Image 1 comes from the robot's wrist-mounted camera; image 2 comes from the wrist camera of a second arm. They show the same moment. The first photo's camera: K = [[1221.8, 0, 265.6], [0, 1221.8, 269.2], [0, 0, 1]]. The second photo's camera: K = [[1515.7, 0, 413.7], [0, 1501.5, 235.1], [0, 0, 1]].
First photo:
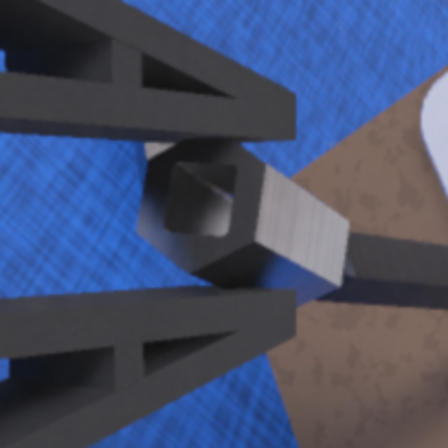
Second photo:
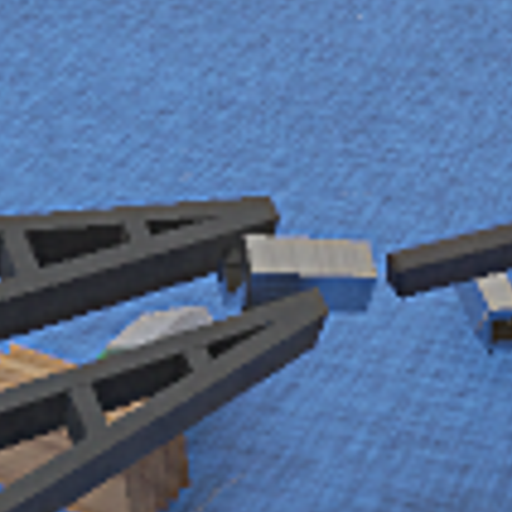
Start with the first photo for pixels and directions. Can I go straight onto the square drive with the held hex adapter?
No. Tilt the held hex adapter's rear end 9 degrees down in the image and 16 degrees away from the camera, pivoting on its leading end. Turn it 30 degrees counterclockwise, as seen from its rear end. Shift the held hex adapter 1 mm down in the image. Then push it straight on.
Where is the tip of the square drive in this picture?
[322, 265]
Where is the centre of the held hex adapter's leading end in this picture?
[293, 250]
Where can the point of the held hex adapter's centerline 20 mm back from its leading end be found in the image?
[215, 207]
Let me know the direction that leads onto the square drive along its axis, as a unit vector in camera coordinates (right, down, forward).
[0.65, 0.06, 0.76]
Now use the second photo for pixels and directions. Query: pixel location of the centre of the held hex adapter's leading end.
[358, 277]
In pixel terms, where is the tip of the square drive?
[391, 276]
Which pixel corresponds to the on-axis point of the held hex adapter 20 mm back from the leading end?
[252, 273]
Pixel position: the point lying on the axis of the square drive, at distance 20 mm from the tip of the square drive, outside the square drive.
[282, 303]
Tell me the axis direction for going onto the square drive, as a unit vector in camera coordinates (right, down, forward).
[0.91, -0.22, 0.35]
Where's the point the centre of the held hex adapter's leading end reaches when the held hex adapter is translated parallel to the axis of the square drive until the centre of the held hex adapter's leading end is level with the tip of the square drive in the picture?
[389, 270]
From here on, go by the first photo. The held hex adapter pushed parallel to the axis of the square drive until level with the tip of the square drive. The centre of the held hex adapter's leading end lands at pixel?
[324, 254]
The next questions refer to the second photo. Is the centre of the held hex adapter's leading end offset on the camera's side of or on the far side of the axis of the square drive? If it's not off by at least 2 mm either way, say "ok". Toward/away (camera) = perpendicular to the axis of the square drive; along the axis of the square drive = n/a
ok
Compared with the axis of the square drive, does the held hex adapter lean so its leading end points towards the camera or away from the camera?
Away
